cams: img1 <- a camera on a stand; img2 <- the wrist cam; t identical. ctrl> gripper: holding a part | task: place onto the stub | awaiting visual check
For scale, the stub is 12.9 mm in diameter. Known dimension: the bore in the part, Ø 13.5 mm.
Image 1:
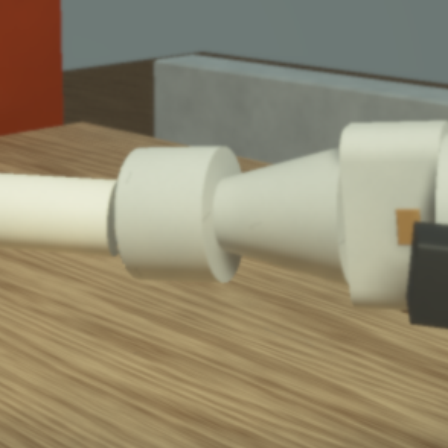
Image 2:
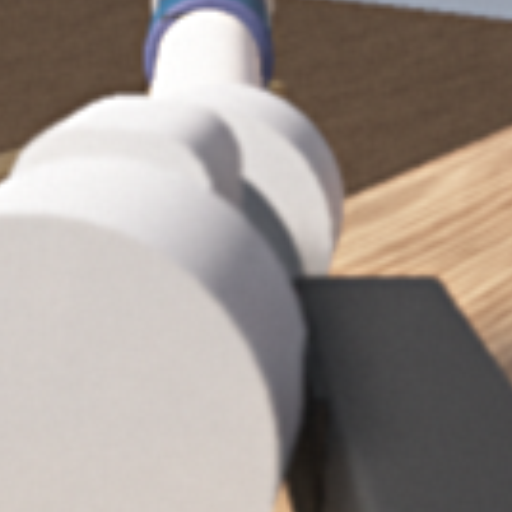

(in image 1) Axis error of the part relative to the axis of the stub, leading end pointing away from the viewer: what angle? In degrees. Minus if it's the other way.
9
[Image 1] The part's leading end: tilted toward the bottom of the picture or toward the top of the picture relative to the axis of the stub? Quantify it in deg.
3° down
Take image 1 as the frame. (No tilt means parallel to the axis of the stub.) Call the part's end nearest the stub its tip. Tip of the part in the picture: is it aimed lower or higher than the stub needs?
lower
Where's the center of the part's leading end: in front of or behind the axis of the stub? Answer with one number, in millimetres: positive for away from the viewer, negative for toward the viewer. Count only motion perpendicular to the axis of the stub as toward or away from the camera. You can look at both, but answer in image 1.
1.4
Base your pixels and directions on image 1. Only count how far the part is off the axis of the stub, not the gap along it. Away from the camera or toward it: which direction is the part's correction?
Toward the camera.
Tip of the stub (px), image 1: [116, 218]
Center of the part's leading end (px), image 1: [140, 213]
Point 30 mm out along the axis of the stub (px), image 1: [297, 231]
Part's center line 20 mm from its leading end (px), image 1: [255, 214]
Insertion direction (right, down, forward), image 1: [-0.95, -0.04, 0.31]
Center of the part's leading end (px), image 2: [221, 203]
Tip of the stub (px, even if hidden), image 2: [203, 198]
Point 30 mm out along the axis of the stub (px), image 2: [199, 312]
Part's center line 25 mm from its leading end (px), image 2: [175, 264]
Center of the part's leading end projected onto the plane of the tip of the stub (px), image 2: [221, 192]
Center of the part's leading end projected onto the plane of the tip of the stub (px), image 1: [119, 212]
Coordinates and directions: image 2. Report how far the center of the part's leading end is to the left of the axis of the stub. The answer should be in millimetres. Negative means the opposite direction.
-1.6
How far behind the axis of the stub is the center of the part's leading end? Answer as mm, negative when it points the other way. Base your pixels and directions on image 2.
-0.7
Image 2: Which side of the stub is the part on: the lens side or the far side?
the lens side
